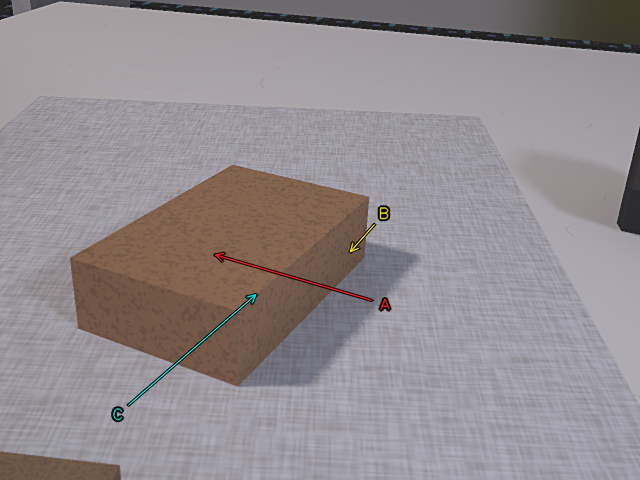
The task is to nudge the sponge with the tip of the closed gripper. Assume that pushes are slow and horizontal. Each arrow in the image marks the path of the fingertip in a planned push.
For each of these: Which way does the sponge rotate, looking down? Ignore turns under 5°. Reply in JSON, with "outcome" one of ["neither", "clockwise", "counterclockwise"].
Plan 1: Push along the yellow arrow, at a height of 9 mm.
{"outcome": "clockwise"}
